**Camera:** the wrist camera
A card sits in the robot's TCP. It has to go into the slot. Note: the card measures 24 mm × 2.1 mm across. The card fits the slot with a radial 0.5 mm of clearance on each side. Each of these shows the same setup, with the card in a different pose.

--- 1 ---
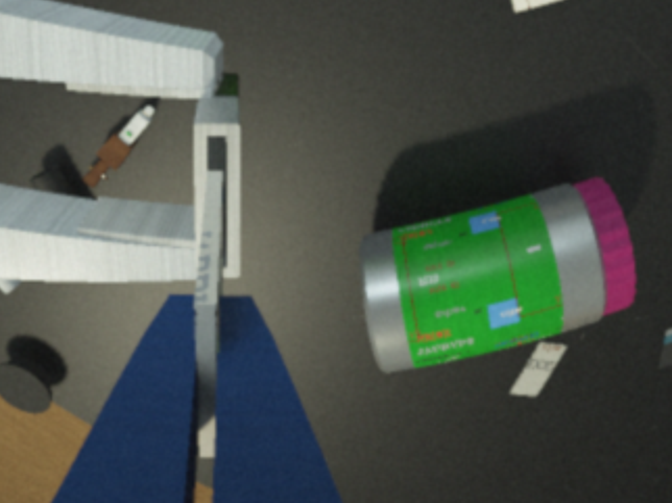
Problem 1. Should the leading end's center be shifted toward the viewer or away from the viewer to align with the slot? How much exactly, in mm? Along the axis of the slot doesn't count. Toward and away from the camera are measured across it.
0 mm
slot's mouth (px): (217, 205)
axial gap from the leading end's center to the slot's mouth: 12 mm

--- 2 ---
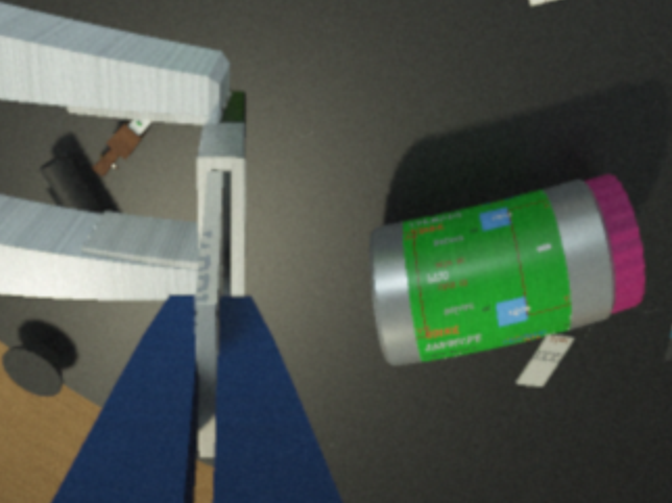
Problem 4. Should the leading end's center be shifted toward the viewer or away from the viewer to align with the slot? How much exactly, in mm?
away, 4 mm
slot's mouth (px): (221, 236)
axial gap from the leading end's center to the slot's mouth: 8 mm

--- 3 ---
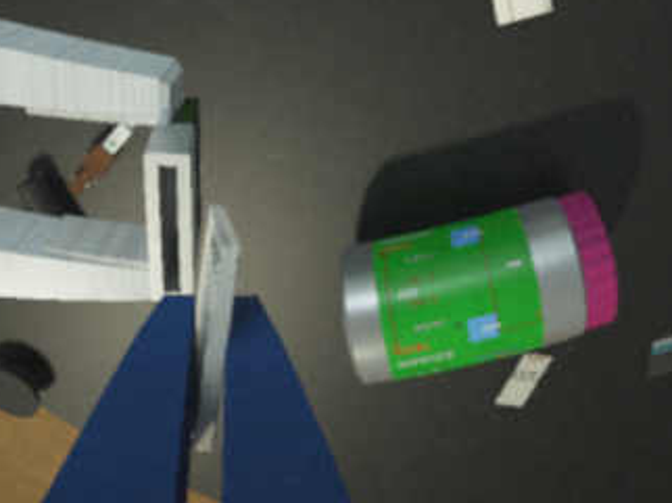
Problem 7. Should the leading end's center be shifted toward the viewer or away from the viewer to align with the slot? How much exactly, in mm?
toward, 1 mm
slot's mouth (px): (169, 232)
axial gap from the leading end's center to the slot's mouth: 12 mm

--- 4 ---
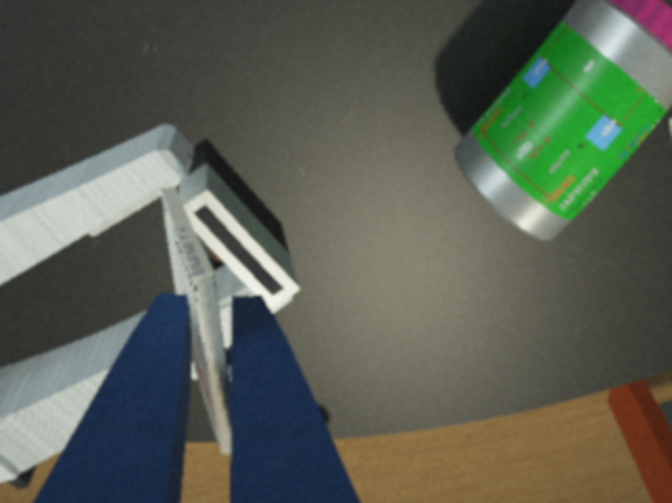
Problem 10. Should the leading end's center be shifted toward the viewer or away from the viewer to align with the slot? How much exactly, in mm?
away, 13 mm
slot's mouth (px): (240, 252)
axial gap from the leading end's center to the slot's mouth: 26 mm

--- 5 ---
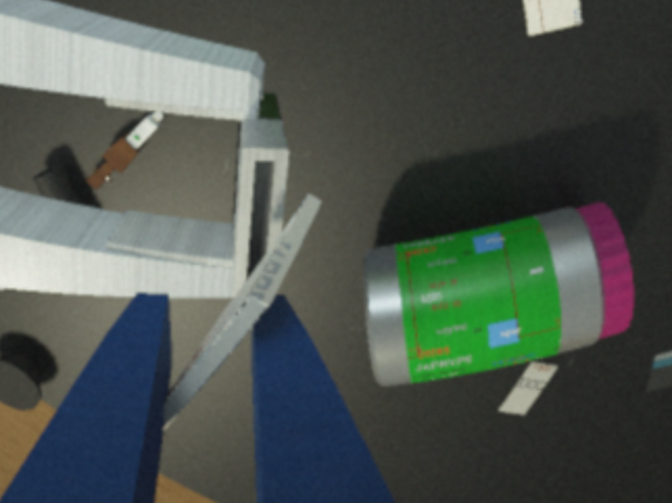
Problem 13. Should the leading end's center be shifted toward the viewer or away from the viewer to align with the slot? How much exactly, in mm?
away, 1 mm
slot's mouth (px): (259, 228)
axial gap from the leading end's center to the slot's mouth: 11 mm

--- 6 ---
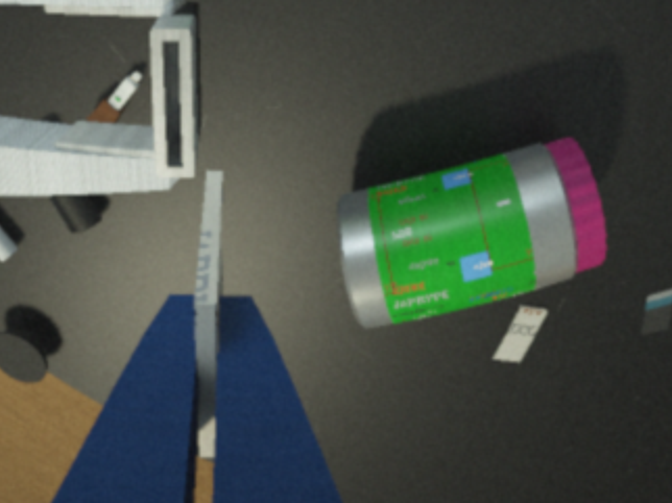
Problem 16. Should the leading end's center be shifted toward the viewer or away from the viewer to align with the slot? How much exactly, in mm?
toward, 10 mm
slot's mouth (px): (172, 106)
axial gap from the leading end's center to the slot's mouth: 30 mm
